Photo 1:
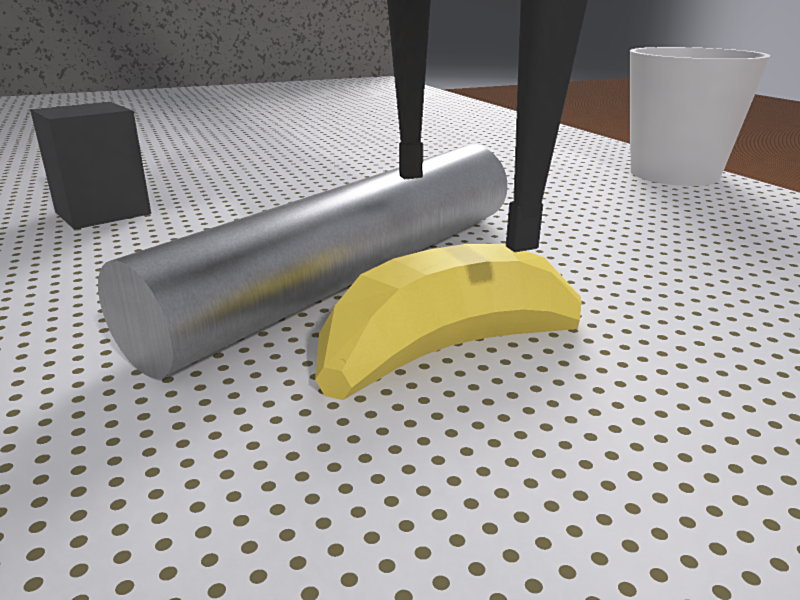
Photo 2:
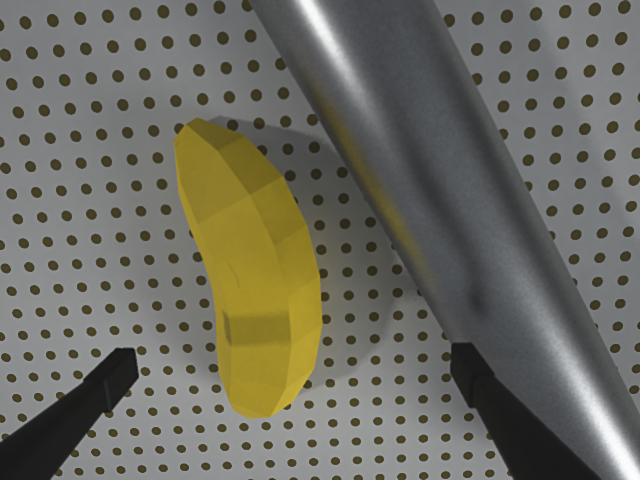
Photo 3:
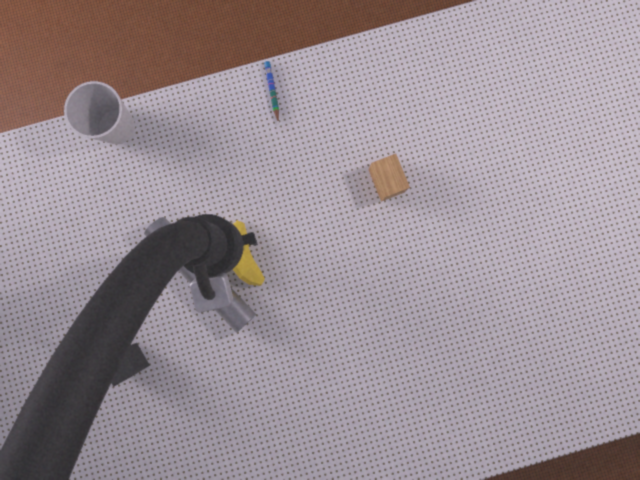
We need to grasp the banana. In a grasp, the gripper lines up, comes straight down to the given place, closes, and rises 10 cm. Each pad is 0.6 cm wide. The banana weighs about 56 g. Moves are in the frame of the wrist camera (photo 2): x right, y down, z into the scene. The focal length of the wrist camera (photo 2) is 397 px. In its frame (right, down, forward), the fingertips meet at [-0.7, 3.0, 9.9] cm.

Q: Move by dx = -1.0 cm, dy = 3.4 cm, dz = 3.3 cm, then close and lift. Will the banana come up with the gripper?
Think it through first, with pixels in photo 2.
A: Open fingertips: [152, 435] and [386, 432]
Their height above the table: 1.9 cm
Way in: clear.
Between the pads: nothing. They close 0.4 cm to the side of it.
Answer: No
